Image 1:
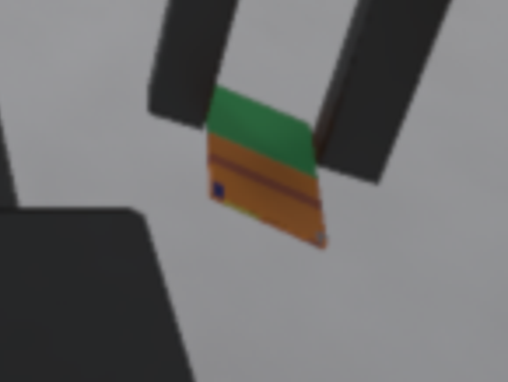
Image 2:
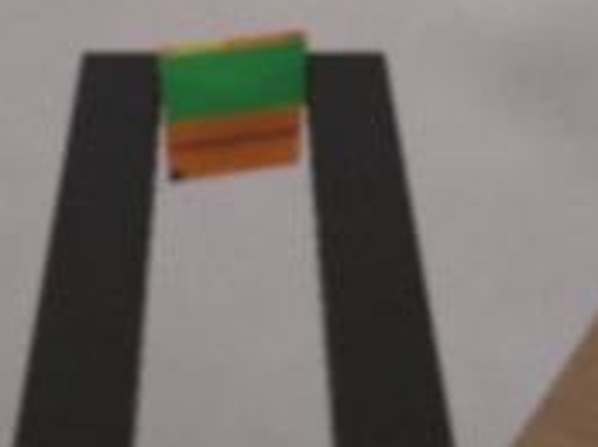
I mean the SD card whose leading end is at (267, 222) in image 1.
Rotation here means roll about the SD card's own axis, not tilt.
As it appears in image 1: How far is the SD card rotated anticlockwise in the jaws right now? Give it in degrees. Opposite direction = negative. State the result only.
-10

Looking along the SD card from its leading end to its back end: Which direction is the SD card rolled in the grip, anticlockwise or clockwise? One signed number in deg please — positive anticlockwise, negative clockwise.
-10
